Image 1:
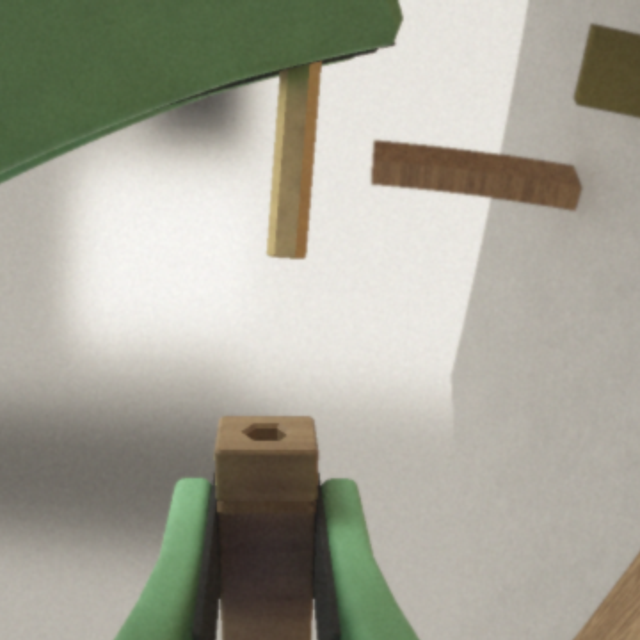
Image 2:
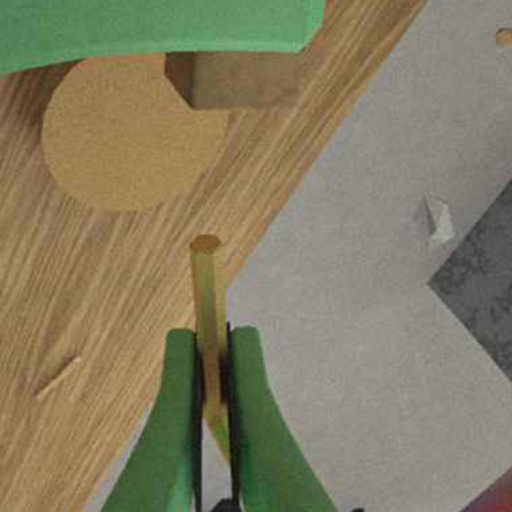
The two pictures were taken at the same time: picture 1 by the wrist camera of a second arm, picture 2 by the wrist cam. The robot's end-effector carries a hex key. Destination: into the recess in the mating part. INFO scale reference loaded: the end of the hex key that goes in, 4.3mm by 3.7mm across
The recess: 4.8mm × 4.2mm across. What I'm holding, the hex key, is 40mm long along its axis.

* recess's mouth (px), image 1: (266, 431)
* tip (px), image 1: (286, 258)
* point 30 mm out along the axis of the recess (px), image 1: (266, 162)
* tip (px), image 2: (206, 242)
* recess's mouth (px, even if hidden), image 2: (227, 91)
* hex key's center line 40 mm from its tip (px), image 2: (216, 423)
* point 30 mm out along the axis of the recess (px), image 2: (206, 316)
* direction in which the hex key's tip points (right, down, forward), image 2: [-0.03, -0.58, -0.81]
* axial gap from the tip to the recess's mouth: 20 mm
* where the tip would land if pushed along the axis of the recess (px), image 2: (219, 84)
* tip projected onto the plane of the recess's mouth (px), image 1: (284, 432)

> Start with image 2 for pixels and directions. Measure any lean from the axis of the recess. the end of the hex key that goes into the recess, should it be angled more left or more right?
right

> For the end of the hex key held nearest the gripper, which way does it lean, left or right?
right

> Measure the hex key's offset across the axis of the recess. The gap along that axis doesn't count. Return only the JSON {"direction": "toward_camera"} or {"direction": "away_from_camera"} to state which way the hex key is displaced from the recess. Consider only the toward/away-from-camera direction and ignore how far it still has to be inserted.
{"direction": "away_from_camera"}

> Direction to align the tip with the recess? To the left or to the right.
right

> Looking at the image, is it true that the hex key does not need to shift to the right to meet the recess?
No

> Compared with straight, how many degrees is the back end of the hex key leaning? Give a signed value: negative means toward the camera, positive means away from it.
+6.3°

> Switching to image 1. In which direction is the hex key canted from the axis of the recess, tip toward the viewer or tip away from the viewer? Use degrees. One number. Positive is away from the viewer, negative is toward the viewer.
-7.7

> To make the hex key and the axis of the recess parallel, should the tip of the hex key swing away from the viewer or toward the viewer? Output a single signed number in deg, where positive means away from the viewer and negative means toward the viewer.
+7.7

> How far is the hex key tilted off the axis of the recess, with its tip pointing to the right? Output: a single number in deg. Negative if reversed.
-3.9

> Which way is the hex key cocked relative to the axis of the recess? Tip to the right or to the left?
left
